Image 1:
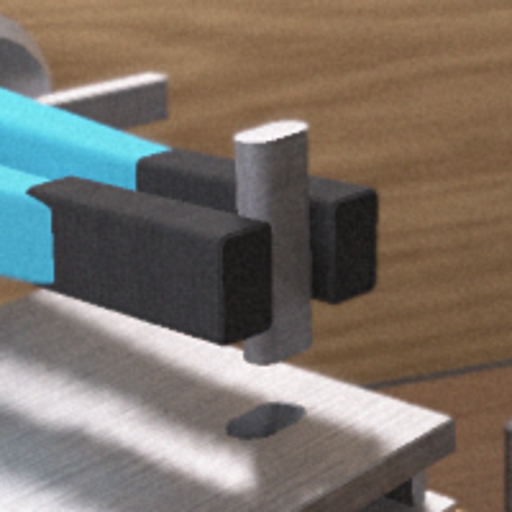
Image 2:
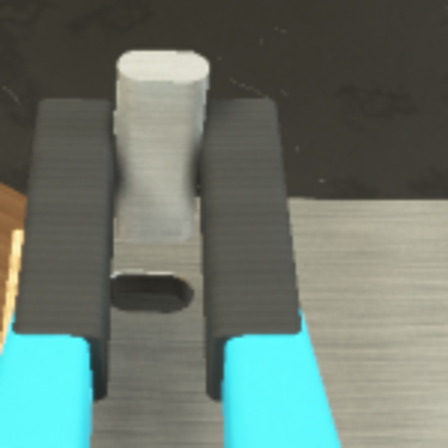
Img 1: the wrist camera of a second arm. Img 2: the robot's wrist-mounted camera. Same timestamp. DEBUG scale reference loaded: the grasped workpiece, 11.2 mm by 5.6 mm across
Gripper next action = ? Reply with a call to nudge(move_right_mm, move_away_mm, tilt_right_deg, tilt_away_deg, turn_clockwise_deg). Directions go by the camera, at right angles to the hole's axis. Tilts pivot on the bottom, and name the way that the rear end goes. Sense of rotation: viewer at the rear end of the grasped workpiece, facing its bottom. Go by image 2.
nudge(0.2, -3.0, 1, 0, 0)
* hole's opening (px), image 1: [265, 419]
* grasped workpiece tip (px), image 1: [278, 351]
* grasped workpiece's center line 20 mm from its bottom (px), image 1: [273, 210]
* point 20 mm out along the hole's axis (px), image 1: [258, 286]
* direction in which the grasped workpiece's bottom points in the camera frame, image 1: [0.08, 0.94, 0.33]
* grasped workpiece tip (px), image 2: [153, 227]
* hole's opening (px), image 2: [148, 291]
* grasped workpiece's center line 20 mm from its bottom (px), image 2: [159, 127]
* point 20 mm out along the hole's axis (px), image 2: [157, 203]
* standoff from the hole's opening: 11 mm
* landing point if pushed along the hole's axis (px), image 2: [148, 275]
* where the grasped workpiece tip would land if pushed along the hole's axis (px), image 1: [281, 425]
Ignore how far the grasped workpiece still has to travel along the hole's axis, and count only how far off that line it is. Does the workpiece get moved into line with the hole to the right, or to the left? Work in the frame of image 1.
left
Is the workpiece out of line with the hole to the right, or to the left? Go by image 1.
right
